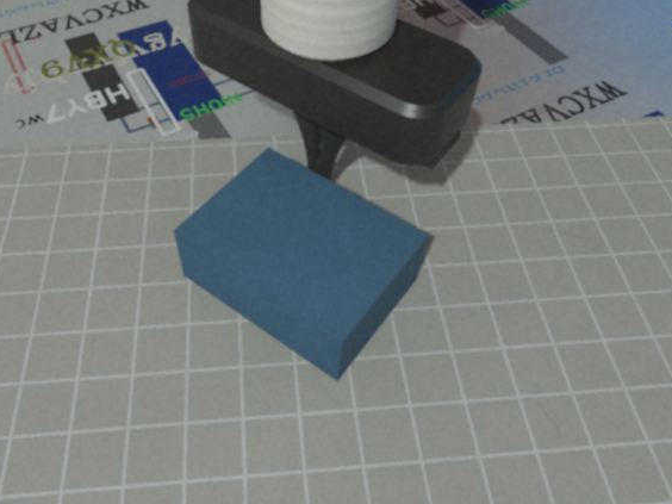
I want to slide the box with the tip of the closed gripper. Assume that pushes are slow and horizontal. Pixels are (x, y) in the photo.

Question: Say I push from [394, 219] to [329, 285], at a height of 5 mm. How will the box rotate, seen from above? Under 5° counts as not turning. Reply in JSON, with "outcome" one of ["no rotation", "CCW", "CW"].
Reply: {"outcome": "CW"}
